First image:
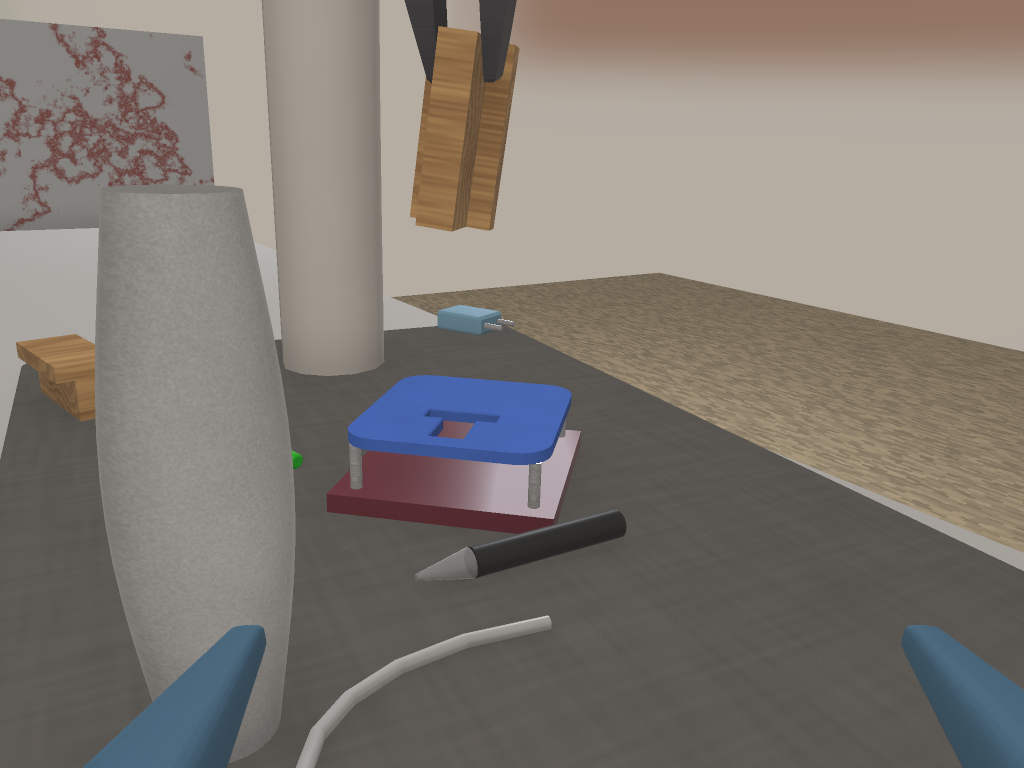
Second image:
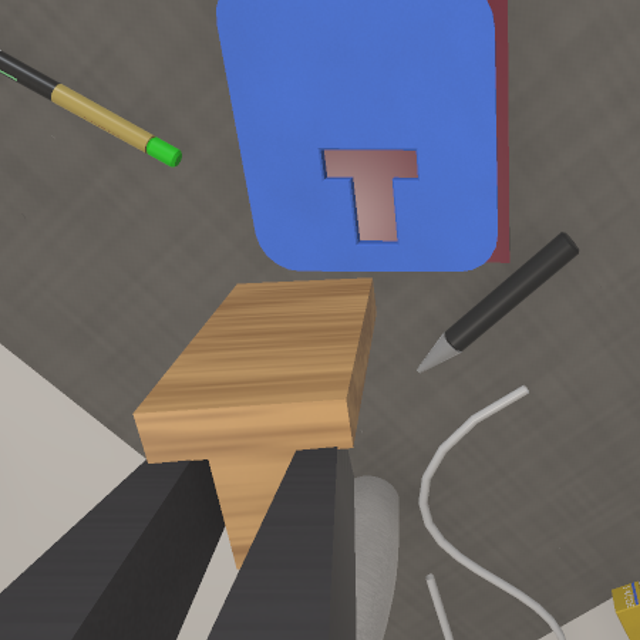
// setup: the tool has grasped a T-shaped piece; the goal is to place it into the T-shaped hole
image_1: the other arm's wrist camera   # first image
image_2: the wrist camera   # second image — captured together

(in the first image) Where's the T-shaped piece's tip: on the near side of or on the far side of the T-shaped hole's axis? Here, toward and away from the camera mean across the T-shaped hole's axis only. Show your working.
The first image: tip at x=444, y=225, T-shaped hole at x=455, y=423
The second image: tip at x=315, y=341, T-shaped hole at x=372, y=198
Let g be the gap along the axis, d the offset away from the first image's camera, and s the offset to the right in the first image
s ≈ -4.9 mm
In the first image it looks 75.1 mm out along the axis: 0.94 g + 0.34 d = 75.1
In the second image it looks 11.7 mm across the axis (right is positive): -0.86 d + 0.52 s = 11.7
Solving: g = 85.9 mm, d = -16.6 mm
Answer: Near side
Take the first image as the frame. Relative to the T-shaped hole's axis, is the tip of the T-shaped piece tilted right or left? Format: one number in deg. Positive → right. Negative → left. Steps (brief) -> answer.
Tip at x=444, y=225
50 mm back along its center line: x=462, y=86
If it were straight, that would be at x=445, y=84
The difference has a component of 17.3 px right
At about 2.78 px/mm, that's 17.3 / 2.78 = 6.2 mm
Its back end leans asin(6.2 / 50) = 7° that way, so its tip points left
Answer: -7
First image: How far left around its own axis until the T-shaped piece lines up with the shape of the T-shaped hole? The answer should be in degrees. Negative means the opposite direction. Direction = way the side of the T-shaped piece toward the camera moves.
+1
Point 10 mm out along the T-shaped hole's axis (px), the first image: x=456, y=401
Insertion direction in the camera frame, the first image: [-0.03, 0.95, 0.30]
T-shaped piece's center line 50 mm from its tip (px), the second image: x=279, y=440
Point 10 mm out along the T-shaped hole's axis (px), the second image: x=367, y=205
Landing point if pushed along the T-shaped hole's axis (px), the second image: x=376, y=247
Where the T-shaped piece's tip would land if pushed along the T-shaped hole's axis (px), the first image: x=444, y=437
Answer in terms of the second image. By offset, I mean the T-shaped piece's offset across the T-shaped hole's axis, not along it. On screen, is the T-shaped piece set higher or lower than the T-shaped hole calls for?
lower
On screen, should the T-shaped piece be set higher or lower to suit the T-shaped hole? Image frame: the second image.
higher
